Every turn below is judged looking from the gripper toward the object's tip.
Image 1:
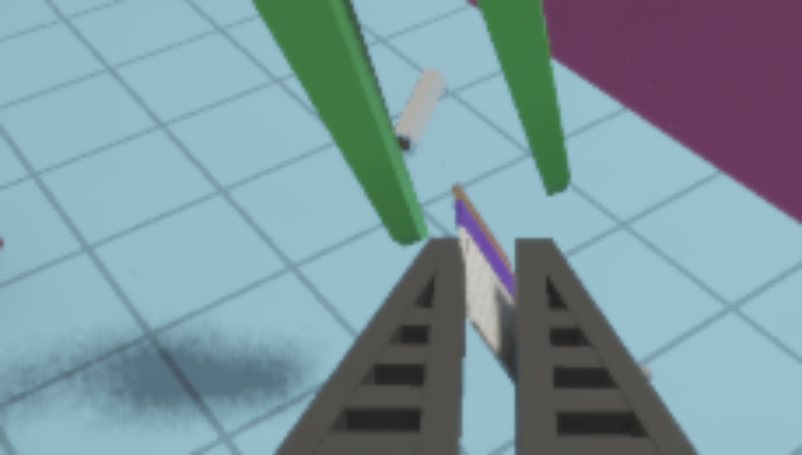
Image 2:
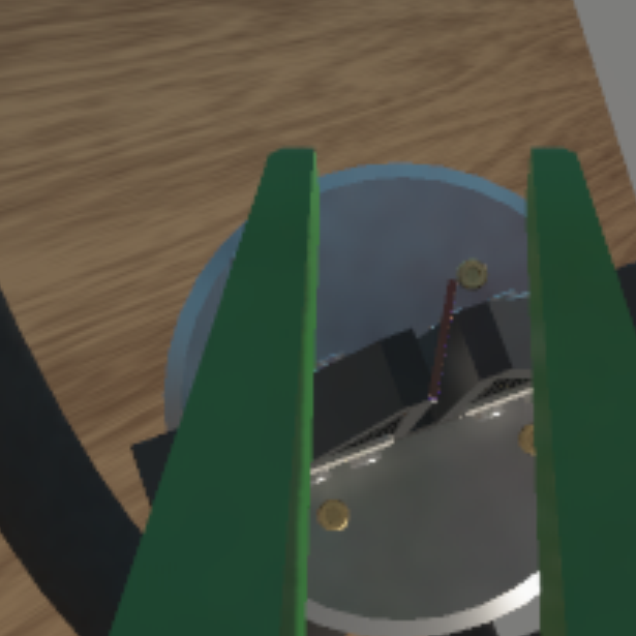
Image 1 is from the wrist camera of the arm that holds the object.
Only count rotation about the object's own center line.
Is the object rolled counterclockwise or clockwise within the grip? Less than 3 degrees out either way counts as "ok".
counterclockwise

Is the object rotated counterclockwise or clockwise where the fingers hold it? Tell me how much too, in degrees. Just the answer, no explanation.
30.3 degrees counterclockwise
